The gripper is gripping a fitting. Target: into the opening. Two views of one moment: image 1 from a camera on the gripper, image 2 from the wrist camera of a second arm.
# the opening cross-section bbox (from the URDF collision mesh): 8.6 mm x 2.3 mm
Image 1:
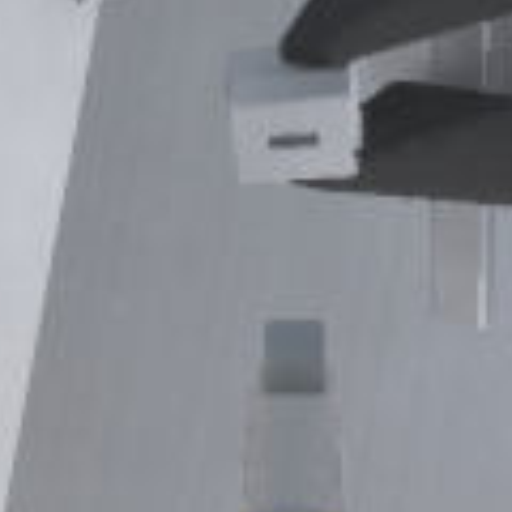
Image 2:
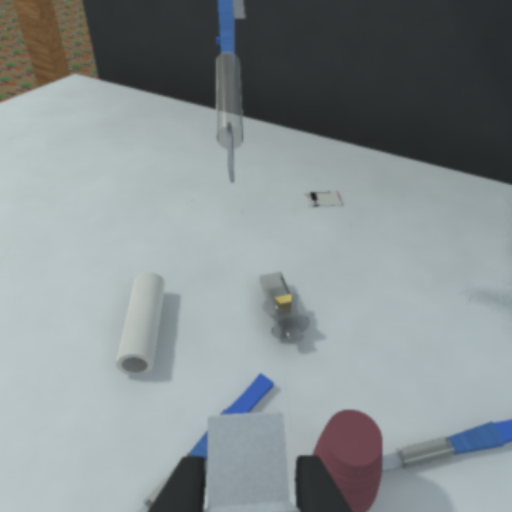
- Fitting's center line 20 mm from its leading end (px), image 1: (293, 403)
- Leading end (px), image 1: (294, 323)
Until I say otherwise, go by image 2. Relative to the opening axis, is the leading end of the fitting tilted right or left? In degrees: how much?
0°
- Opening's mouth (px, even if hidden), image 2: (244, 418)
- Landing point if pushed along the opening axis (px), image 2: (238, 419)
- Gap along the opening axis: 64 mm
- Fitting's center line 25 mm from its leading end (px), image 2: (229, 110)
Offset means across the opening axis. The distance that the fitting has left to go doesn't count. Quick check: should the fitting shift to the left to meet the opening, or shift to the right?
It should shift to the right.
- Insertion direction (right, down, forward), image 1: [-0.02, -0.44, 0.90]
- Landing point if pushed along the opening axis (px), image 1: (297, 147)
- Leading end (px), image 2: (231, 176)
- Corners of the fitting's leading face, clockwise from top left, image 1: (270, 319), (319, 319), (318, 327), (270, 326)
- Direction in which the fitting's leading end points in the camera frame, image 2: [0.07, 0.87, -0.50]
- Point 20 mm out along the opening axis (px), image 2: (240, 327)
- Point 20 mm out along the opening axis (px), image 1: (292, 186)
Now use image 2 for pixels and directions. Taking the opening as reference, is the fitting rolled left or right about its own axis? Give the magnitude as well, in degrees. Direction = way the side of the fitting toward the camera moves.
5° left
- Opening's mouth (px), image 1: (293, 141)
